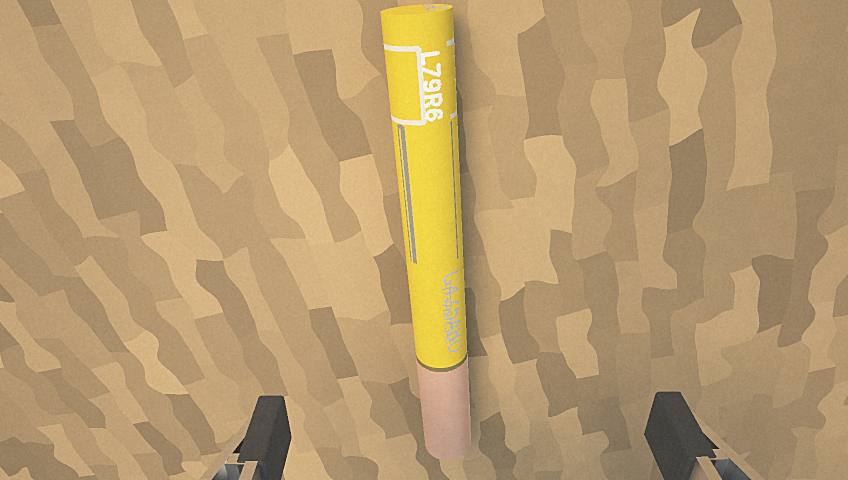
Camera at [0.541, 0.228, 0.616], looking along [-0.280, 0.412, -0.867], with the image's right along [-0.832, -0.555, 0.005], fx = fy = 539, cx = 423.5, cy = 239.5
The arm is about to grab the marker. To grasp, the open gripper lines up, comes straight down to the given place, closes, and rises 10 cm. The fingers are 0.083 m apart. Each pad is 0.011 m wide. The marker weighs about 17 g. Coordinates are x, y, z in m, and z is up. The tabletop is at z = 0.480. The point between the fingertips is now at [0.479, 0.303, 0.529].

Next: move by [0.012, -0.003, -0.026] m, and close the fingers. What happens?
The fingers miss it, and close on air.
